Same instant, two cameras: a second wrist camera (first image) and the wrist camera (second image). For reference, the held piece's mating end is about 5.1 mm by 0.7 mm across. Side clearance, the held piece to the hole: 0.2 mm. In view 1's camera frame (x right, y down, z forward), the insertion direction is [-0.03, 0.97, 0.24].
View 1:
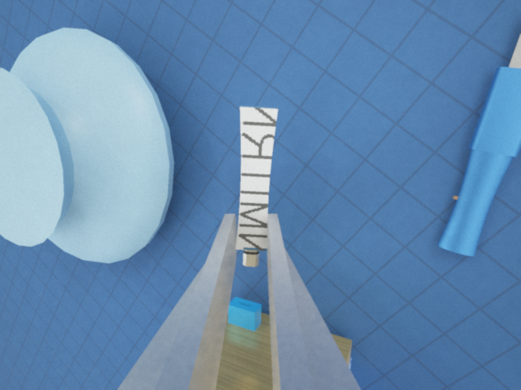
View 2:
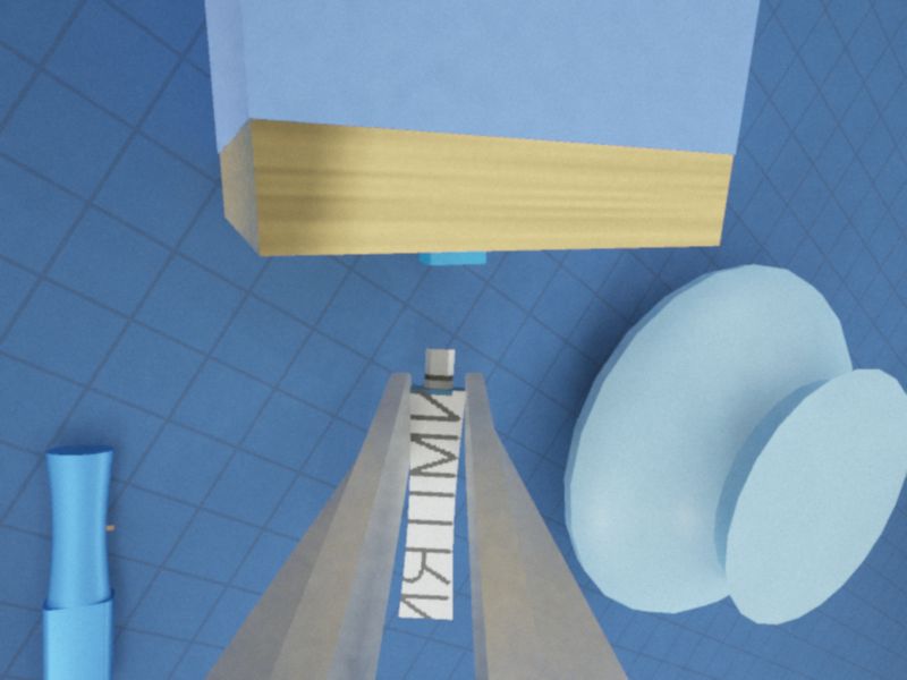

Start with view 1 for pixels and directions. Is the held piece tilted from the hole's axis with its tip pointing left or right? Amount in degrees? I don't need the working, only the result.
1° left
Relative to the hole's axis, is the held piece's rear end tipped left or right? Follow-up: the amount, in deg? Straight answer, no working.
1° right
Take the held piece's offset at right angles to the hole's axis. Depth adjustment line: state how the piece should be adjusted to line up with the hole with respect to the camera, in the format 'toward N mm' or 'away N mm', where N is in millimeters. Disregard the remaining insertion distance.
away 1.5 mm
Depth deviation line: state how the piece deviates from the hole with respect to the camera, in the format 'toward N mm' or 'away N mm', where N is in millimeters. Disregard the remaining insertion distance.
toward 1.5 mm
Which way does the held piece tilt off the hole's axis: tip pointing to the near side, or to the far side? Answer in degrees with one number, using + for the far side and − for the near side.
8
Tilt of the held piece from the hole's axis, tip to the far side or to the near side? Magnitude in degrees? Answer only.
8° to the far side
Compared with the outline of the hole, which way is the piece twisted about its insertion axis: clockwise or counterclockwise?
It's twisted counterclockwise.
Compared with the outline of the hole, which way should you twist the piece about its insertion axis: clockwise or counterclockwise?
Twist it clockwise.
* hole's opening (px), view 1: (244, 304)
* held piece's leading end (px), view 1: (250, 265)
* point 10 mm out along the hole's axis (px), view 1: (245, 278)
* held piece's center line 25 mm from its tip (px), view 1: (254, 195)
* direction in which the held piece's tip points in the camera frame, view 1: [-0.06, 0.93, 0.37]
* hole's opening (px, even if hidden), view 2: (452, 262)
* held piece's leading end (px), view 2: (440, 349)
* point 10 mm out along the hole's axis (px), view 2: (450, 319)
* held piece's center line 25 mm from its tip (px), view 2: (433, 484)
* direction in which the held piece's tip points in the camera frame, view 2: [0.06, -0.99, -0.13]
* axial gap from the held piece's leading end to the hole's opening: 15.2 mm
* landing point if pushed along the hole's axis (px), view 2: (442, 263)
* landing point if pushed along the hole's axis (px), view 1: (249, 307)
